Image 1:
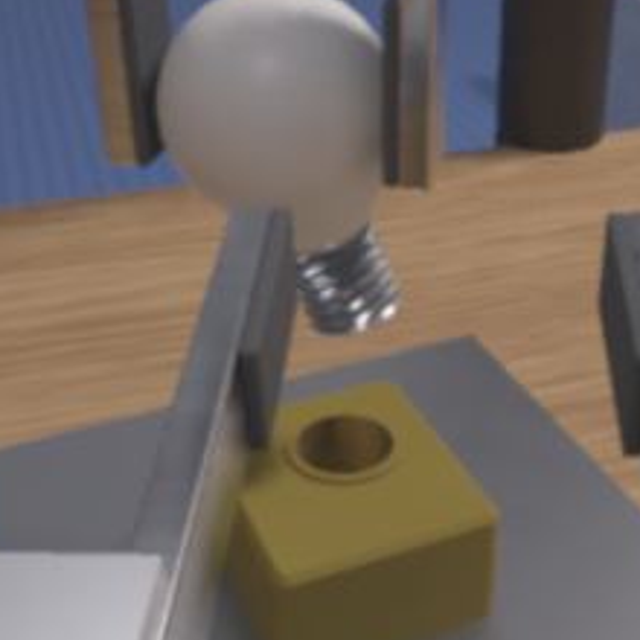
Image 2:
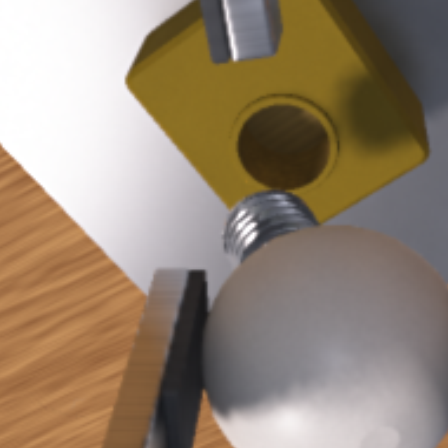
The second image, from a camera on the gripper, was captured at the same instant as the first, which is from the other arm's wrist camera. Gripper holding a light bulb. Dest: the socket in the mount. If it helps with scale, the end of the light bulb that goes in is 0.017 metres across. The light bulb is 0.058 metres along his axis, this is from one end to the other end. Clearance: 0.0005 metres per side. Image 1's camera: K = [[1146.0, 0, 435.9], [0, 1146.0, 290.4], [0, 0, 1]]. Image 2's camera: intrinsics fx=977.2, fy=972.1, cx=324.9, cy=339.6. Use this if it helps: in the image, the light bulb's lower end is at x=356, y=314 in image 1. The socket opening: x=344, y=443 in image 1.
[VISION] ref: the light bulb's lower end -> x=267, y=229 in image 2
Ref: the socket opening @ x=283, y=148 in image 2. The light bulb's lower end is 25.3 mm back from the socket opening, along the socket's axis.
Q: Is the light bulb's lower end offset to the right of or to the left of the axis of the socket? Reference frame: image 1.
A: right

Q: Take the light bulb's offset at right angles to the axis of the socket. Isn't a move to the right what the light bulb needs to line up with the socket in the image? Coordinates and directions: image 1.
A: No

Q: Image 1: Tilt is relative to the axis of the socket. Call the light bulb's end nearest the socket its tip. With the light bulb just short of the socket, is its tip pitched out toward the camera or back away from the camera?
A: Out toward the camera

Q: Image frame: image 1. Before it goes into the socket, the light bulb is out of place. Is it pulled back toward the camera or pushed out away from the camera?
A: Pushed out

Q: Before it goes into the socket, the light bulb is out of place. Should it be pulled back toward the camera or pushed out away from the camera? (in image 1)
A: Pulled back
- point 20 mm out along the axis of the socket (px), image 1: x=342, y=351
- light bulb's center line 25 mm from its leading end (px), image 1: x=309, y=186
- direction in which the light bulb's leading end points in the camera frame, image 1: [0.28, 0.86, 0.42]
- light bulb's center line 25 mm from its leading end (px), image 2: x=307, y=305
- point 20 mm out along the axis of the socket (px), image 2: x=278, y=195
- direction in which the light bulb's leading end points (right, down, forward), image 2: [-0.29, -0.56, 0.77]
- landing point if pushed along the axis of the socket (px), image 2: x=275, y=167
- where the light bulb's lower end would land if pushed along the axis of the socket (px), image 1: x=358, y=431
